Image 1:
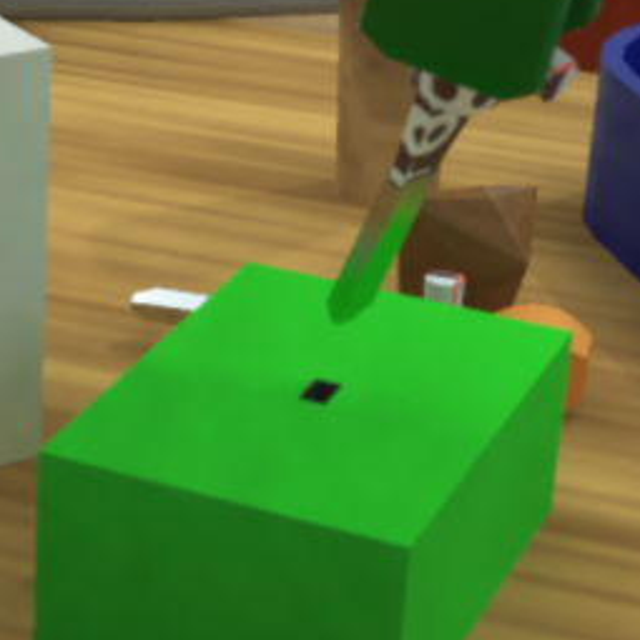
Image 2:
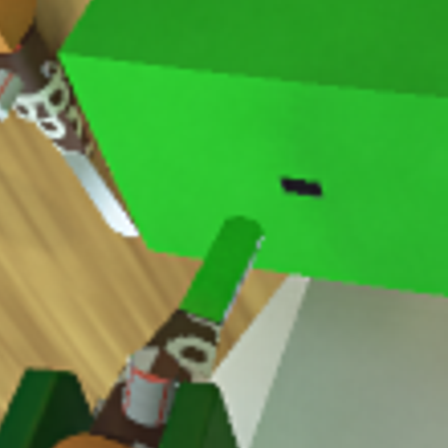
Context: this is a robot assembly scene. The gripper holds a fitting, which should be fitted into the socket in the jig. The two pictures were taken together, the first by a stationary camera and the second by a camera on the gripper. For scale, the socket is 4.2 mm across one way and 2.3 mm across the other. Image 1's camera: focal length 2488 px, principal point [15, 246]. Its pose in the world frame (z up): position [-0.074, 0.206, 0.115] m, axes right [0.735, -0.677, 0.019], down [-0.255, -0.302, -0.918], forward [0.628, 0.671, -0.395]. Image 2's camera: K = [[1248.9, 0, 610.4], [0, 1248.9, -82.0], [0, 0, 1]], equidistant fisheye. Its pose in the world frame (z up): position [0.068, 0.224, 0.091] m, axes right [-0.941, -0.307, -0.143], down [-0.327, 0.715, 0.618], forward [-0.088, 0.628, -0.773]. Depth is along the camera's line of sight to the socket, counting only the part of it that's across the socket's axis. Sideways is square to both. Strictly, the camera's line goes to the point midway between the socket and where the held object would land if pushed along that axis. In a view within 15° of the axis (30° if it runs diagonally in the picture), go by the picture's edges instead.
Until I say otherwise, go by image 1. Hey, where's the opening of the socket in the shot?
[320, 391]
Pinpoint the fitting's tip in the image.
[340, 319]
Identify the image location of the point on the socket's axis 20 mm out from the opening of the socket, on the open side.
[336, 177]
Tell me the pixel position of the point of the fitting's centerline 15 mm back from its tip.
[403, 190]
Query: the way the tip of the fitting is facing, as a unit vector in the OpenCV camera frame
[-0.27, 0.74, 0.62]
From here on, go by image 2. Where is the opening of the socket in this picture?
[301, 187]
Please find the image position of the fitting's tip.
[248, 222]
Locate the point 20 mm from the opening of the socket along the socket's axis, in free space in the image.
[237, 351]
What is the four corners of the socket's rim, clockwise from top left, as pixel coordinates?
[279, 177], [318, 182], [322, 197], [284, 192]
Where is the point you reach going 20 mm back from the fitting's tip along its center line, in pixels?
[188, 341]
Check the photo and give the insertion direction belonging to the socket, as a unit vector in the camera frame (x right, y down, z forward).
[0.14, -0.62, 0.77]
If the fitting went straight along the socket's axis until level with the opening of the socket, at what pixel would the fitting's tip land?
[265, 182]
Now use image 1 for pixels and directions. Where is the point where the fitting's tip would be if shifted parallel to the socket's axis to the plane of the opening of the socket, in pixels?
[336, 373]
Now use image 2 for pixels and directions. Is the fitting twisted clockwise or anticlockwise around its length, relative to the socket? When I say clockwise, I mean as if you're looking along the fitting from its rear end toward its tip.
clockwise
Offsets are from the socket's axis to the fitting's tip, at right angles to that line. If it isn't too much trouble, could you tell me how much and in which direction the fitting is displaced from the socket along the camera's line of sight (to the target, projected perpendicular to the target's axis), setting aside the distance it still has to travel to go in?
2 mm away from the camera
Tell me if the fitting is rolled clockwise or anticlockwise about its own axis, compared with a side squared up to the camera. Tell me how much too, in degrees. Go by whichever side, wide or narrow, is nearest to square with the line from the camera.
Hard to tell from this view: somewhere between 5 deg clockwise and 39 deg anticlockwise. A closer look or another angle would help.
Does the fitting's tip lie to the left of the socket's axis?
yes
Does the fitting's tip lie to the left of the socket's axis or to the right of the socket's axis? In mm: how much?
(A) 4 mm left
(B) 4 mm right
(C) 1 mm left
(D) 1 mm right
A
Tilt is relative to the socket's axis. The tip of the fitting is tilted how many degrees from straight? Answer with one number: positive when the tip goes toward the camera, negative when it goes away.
-22°
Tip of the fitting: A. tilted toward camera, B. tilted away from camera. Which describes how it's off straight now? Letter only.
B
